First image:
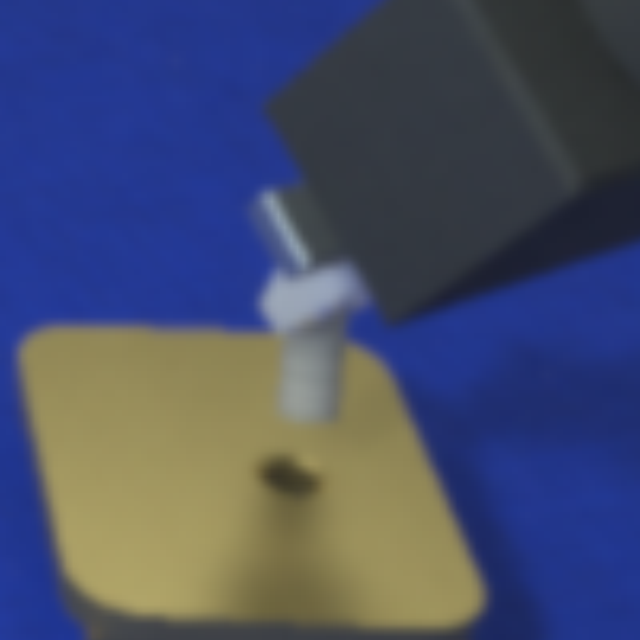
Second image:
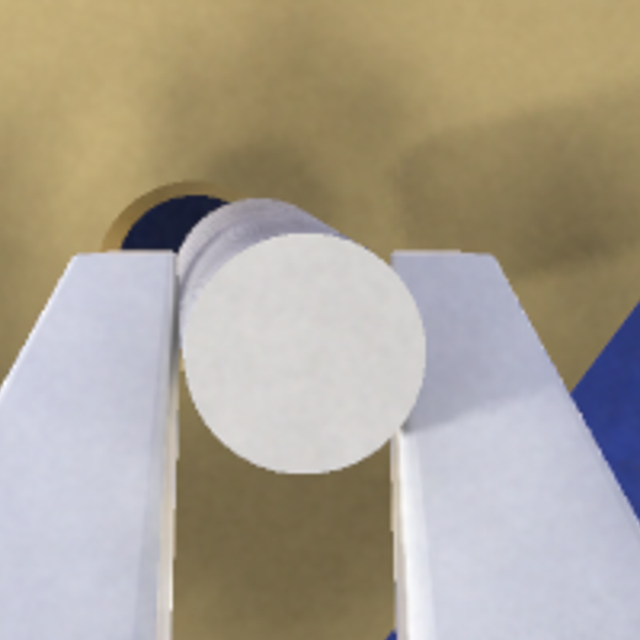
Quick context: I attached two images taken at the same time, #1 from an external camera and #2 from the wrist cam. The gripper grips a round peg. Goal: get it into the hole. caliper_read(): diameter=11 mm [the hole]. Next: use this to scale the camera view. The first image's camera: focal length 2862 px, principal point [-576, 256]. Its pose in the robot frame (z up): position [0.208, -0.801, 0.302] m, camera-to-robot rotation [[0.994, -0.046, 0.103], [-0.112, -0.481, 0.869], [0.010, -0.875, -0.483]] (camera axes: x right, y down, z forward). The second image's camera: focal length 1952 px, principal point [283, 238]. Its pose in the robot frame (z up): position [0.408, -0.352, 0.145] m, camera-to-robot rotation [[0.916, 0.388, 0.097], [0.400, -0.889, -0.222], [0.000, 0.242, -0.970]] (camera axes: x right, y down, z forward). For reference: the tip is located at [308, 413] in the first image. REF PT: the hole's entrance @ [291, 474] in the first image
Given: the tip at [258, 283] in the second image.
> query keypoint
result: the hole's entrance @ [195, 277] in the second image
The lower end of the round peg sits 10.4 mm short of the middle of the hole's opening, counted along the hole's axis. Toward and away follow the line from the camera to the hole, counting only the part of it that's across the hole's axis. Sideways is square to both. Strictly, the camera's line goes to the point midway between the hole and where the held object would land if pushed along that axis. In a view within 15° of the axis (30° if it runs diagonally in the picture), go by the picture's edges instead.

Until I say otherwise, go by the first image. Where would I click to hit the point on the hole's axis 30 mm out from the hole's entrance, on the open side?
[318, 331]
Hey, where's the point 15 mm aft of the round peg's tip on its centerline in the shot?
[314, 334]
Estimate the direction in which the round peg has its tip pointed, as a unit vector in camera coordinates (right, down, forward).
[0.02, 0.95, 0.31]
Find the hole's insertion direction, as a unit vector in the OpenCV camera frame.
[-0.01, 0.88, 0.48]
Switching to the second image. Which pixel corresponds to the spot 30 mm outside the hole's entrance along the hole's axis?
[170, 426]
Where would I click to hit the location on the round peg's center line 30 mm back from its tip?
[295, 338]
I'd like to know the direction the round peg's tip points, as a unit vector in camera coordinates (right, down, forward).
[-0.07, -0.06, 1.00]
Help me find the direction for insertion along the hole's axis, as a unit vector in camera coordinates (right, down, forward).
[0.00, -0.24, 0.97]
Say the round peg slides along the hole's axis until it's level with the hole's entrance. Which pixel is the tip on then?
[260, 243]
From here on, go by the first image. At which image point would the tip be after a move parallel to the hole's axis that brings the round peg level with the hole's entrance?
[299, 461]
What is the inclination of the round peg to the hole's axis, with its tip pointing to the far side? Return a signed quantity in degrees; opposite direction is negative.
-10
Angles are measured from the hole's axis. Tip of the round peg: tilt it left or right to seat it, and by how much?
Left by 5°
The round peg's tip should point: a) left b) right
a
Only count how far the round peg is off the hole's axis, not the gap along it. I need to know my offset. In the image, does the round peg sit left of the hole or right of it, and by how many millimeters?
Right of it, 0.9 mm
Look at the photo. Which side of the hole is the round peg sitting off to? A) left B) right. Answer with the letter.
B
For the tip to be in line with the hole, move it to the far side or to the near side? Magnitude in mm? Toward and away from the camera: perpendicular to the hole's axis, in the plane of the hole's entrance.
Near side, 4.9 mm
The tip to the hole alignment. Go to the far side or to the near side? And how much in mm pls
Near side, 4.9 mm
